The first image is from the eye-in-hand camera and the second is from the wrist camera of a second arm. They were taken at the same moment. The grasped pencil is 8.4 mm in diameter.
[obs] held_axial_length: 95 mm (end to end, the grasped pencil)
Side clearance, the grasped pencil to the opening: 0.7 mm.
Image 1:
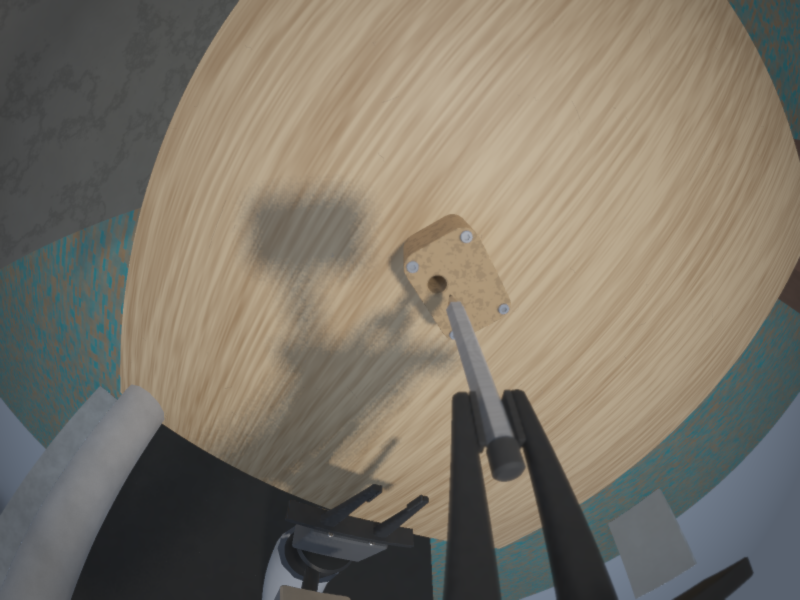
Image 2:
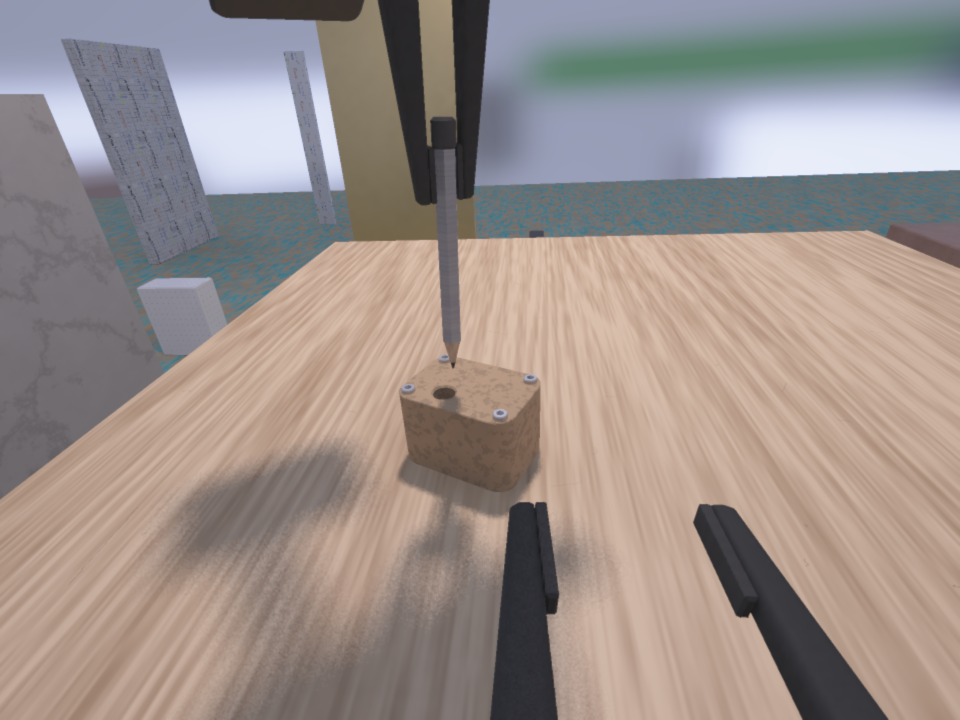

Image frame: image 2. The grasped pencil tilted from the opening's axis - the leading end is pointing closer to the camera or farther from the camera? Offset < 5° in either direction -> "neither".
neither
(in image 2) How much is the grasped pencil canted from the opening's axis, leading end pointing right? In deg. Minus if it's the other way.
-2
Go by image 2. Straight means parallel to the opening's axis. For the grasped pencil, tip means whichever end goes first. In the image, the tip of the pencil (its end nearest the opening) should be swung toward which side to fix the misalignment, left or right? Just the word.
right
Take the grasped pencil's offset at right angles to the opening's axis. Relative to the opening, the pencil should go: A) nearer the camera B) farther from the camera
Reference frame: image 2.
A
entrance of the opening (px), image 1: [437, 285]
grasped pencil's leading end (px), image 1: [450, 295]
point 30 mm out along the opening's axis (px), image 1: [444, 313]
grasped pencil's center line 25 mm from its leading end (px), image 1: [460, 322]
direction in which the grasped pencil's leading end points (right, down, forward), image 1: [-0.02, -0.45, 0.89]
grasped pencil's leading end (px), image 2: [453, 368]
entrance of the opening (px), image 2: [444, 392]
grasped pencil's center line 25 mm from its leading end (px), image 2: [451, 314]
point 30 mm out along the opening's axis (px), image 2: [437, 329]
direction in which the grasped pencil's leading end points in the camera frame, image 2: [0.01, 0.87, 0.49]
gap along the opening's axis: 0.0107 m
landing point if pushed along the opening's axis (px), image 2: [455, 389]
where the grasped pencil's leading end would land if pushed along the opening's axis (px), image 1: [447, 286]
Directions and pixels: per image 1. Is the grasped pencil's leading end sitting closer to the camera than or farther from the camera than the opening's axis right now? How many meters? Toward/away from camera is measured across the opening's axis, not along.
0.0021 m farther
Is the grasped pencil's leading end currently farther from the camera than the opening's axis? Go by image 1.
yes
